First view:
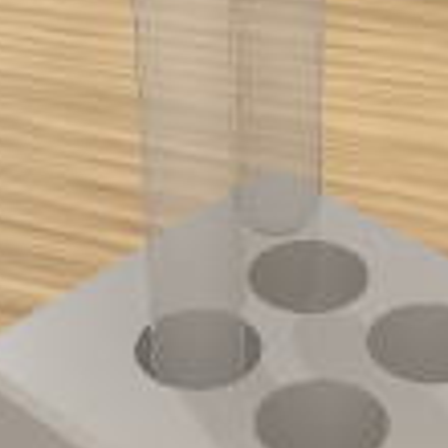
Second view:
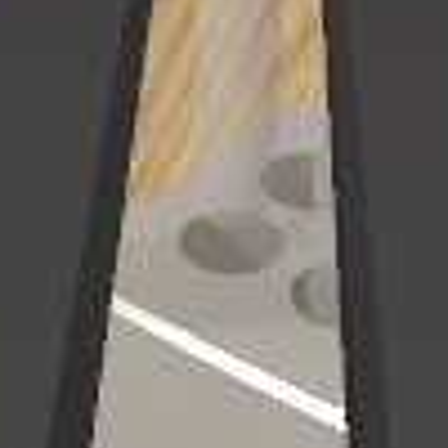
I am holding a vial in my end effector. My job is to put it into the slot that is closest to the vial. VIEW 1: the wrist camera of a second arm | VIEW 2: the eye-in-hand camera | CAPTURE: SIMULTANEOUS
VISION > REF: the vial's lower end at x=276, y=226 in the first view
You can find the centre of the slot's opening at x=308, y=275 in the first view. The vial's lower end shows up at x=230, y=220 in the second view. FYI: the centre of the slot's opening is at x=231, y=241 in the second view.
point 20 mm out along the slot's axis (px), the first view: x=309, y=99
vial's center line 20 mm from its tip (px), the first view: x=275, y=43
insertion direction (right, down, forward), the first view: [0.05, 0.79, 0.61]
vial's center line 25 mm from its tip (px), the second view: x=237, y=24
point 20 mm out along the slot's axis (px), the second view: x=237, y=94
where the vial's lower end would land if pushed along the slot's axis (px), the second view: x=229, y=258
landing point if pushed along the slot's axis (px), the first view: x=276, y=272
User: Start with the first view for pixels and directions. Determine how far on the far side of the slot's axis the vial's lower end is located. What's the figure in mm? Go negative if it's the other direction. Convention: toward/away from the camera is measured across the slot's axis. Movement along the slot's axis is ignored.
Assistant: 0.5
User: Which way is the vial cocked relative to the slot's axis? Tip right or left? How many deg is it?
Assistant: 0°
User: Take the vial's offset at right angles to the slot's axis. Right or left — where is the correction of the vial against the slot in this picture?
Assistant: Right
